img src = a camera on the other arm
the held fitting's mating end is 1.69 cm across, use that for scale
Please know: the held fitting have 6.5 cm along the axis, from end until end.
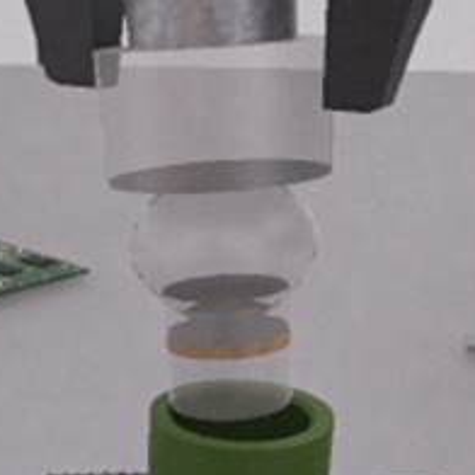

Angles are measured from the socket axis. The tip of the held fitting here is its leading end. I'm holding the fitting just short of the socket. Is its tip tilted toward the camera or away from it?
Toward the camera.
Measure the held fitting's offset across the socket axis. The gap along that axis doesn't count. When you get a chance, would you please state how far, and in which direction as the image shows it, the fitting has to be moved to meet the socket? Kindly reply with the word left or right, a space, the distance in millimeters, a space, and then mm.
right 1.5 mm
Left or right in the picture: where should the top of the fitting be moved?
Right
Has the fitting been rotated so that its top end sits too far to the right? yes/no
no
